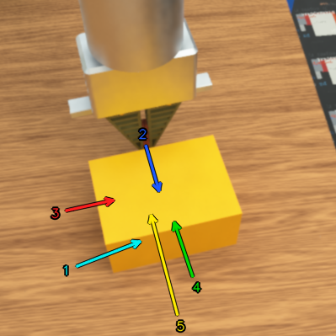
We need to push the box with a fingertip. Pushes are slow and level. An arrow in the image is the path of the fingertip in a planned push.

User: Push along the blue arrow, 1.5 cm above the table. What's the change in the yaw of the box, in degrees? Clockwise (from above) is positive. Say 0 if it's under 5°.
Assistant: 0
